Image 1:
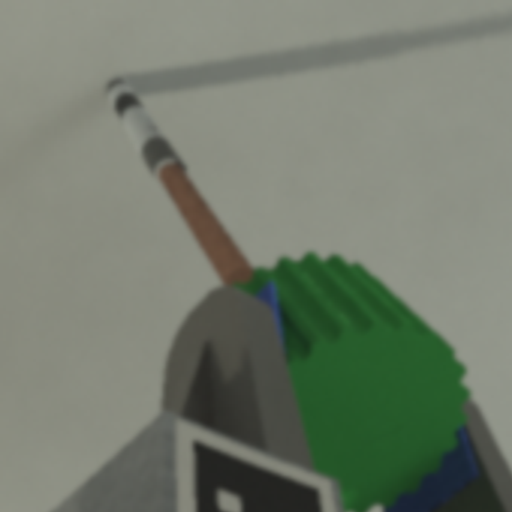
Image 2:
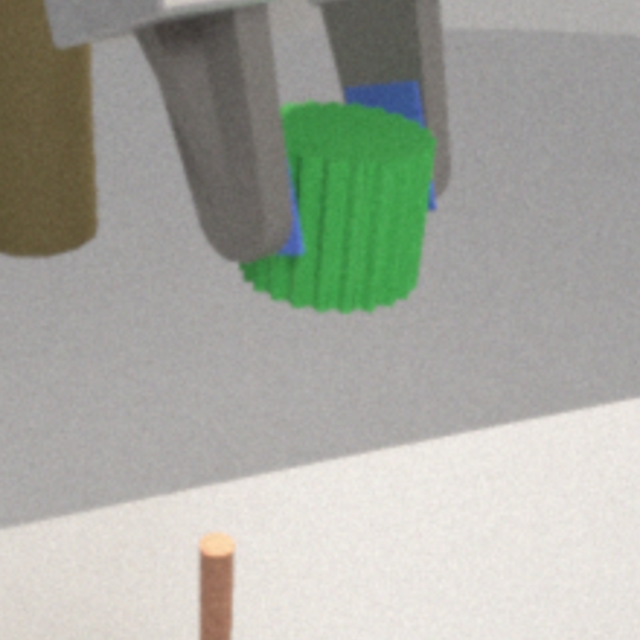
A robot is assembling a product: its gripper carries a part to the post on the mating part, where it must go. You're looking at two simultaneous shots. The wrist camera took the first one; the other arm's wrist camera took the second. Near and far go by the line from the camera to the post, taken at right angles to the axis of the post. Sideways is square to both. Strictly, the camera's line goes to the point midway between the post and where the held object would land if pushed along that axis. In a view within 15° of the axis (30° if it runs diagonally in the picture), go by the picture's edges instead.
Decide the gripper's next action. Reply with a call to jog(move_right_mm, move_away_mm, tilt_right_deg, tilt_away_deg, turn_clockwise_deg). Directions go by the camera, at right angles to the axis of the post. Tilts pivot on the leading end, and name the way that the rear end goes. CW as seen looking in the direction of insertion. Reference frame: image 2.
jog(-14.7, -3.0, 0, 1, 0)
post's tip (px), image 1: (242, 282)
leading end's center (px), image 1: (299, 344)
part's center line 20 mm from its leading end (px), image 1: (359, 422)
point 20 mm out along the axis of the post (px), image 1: (275, 331)
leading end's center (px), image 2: (328, 269)
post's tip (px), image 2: (217, 544)
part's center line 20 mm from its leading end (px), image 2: (339, 136)
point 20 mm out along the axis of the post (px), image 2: (218, 448)
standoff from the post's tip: 50.0 mm
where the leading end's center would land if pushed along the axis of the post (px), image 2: (305, 537)
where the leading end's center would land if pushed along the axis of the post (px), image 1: (207, 213)
